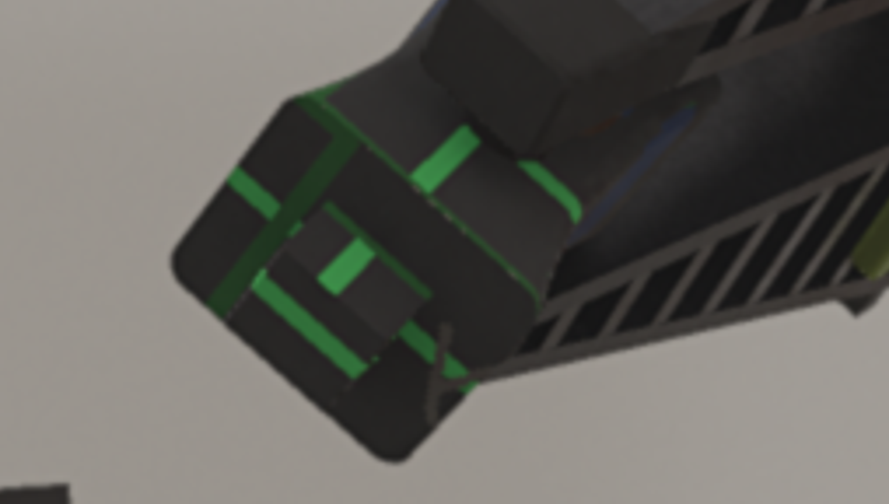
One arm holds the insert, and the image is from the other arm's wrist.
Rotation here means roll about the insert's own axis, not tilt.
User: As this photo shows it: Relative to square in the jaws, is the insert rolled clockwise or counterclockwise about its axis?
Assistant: clockwise
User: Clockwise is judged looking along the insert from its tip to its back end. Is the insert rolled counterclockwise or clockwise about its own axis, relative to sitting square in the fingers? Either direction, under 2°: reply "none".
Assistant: clockwise
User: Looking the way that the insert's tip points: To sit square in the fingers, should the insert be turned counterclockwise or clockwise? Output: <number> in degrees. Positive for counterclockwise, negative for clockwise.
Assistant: -9
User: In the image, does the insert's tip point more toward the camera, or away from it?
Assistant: toward
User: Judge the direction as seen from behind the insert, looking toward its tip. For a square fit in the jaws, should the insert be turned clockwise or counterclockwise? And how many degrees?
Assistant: clockwise, 9°
